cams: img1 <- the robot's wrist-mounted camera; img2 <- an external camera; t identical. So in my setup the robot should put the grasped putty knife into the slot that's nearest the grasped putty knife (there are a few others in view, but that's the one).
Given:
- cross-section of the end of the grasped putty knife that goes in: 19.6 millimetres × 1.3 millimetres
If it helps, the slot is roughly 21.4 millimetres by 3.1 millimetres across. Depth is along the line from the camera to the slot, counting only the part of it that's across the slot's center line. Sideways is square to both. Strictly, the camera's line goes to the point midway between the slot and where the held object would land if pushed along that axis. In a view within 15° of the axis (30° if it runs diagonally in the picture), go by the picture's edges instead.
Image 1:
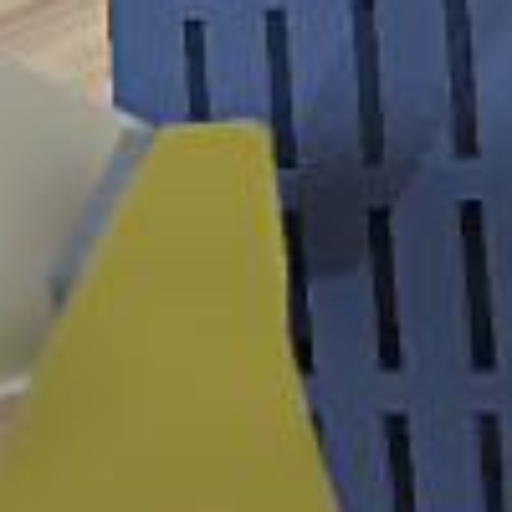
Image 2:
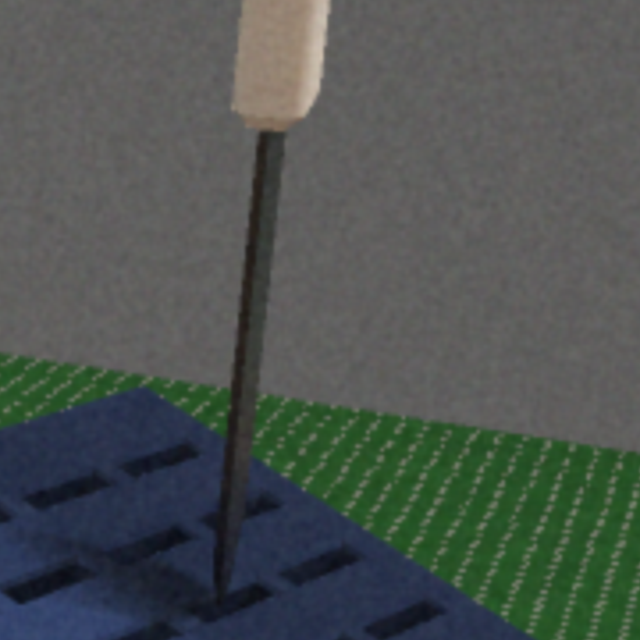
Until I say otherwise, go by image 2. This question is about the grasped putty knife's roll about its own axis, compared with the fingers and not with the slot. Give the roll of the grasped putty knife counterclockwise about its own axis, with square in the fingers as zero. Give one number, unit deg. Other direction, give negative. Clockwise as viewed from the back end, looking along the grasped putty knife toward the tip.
+19

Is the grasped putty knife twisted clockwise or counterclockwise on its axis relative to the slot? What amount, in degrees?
19 degrees counterclockwise

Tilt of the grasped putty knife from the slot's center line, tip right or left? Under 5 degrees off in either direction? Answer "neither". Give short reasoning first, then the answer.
Tip at (222, 595)
50 mm back along its center line: (264, 208)
If it were straight, that would be at (415, 252)
The difference has a component of 153.6 px left
At about 8.54 px/mm, that's 153.6 / 8.54 = 18.0 mm
Its back end leans asin(18.0 / 50) = 21° that way, so its tip points right
Final answer: Right

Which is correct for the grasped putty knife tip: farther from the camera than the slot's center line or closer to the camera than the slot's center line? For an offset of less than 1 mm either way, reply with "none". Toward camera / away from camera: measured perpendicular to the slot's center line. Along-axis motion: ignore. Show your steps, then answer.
Image 2: tip at (222, 595), slot at (232, 599)
Image 1: tip at (287, 263), slot at (294, 292)
Let g be the gap along the axis, d the offset away from image 2's camera, and s the offset to the right in image 2
s ≈ -1.3 mm
In image 2 it looks -0.1 mm out along the axis: 0.93 g + 0.37 d = -0.1
In image 1 it looks -3.9 mm across the axis (down is positive): 1.0 d + 0.08 s = -3.9
Solving: g = 1.4 mm, d = -3.8 mm
Final answer: Closer

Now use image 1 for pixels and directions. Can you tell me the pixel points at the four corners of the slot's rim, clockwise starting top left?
(277, 212), (297, 211), (312, 371), (291, 371)

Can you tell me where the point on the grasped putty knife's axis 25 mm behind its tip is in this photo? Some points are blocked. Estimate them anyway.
(255, 258)

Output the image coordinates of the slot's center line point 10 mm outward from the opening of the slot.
(258, 301)

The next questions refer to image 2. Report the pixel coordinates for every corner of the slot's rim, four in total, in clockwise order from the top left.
(185, 607), (258, 577), (277, 591), (205, 621)

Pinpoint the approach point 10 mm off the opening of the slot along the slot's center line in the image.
(269, 534)

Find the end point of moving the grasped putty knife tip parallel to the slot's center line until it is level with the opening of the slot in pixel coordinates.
(217, 604)

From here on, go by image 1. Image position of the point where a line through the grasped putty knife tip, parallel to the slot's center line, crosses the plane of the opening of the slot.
(292, 262)

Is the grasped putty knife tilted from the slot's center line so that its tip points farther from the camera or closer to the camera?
Farther
